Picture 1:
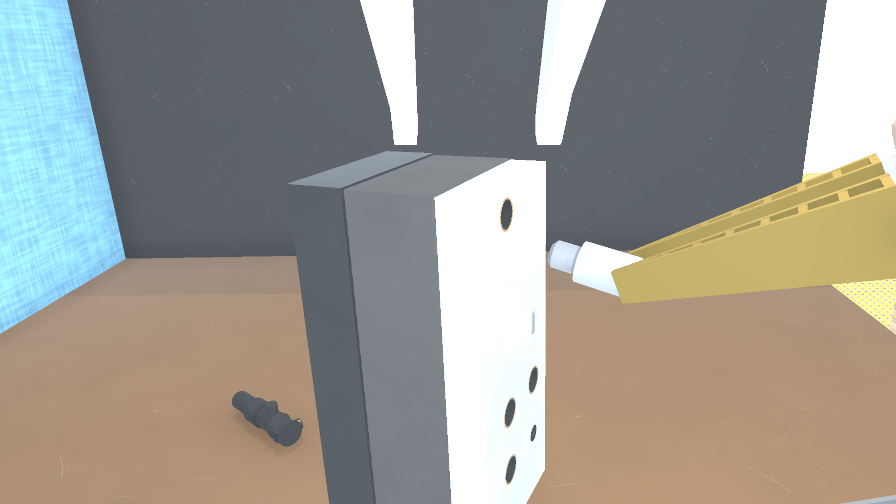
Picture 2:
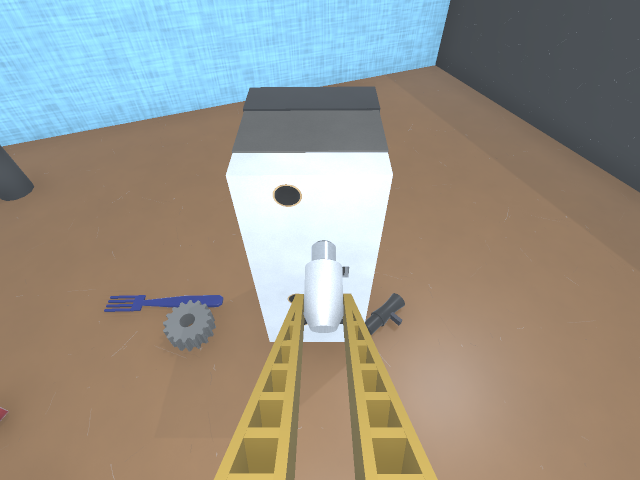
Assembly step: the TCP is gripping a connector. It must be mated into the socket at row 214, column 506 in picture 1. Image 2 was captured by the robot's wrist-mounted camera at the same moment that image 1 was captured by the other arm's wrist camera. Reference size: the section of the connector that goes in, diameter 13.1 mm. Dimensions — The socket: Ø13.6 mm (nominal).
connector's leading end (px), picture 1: (551, 252)
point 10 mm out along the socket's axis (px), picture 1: (528, 216)
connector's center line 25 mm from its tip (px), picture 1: (603, 268)
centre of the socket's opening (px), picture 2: (287, 195)
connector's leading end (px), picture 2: (323, 244)
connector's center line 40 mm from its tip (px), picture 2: (323, 316)
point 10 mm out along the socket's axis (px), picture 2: (285, 208)
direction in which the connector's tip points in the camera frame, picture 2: [0.01, -0.86, 0.51]
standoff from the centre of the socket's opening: 14.3 mm
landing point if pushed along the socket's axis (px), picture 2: (323, 225)
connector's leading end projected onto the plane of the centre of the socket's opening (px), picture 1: (522, 249)

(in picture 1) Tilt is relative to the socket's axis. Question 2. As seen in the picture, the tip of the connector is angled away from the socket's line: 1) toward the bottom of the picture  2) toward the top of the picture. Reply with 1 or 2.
2

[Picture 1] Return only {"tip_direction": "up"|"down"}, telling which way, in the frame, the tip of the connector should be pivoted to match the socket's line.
{"tip_direction": "down"}

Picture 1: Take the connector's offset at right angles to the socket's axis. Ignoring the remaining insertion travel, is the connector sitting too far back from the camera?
Yes.

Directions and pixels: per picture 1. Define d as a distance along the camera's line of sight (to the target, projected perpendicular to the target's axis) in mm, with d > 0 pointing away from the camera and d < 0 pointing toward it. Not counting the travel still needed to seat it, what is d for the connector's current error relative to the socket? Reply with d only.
25.1

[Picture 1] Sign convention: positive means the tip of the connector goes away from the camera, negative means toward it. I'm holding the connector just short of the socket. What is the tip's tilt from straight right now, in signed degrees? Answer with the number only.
-3

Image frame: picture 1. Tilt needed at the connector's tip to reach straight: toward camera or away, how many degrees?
Away, 3°

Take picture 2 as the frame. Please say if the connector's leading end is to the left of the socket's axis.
no
